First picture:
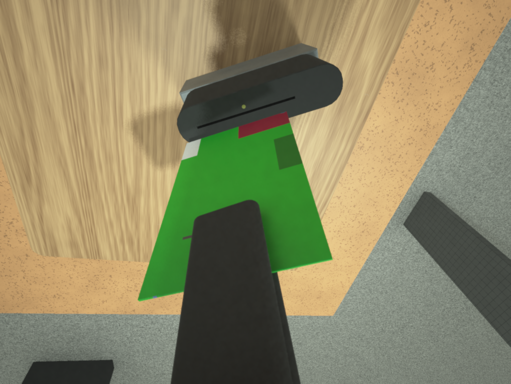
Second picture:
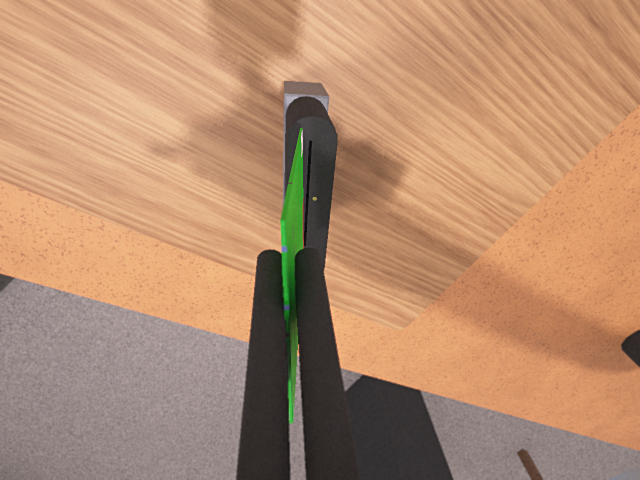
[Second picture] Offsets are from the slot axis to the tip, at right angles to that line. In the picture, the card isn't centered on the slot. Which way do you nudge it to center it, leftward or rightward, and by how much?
Rightward, 1.9 mm

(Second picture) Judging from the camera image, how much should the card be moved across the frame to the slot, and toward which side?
1.9 mm toward the right

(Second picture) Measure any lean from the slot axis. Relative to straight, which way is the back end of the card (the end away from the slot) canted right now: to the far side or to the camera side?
Camera side

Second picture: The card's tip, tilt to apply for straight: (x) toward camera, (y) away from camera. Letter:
x

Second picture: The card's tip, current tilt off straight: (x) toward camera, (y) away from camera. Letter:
y

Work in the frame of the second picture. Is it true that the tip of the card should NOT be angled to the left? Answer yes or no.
no

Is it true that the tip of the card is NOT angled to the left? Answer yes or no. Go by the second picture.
yes

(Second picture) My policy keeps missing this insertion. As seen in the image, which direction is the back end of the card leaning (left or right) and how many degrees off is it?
Left, 4 degrees

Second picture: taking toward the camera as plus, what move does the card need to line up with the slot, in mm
-7.6 mm

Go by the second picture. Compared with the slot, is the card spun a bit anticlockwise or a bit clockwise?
anticlockwise
